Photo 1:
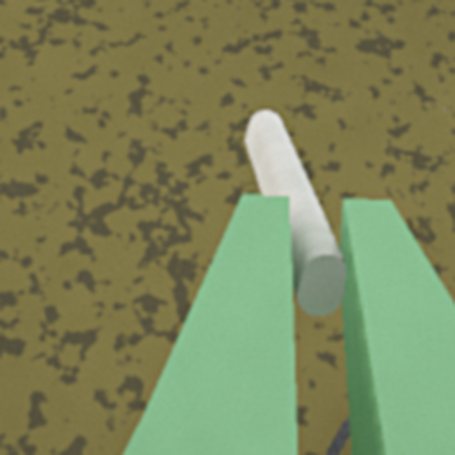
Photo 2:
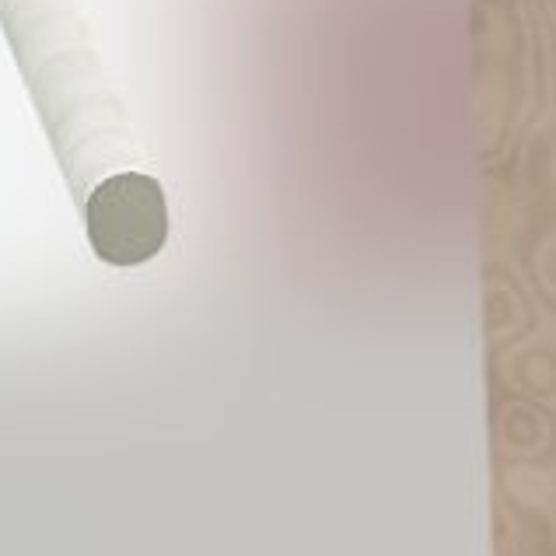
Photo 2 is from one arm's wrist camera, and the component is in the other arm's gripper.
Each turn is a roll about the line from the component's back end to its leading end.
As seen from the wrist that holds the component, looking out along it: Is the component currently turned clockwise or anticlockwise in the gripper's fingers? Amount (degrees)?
13° clockwise
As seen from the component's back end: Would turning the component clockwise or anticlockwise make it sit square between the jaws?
anticlockwise
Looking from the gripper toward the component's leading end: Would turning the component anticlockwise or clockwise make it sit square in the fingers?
anticlockwise
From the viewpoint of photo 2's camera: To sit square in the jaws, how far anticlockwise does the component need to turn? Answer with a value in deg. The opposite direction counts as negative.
-13
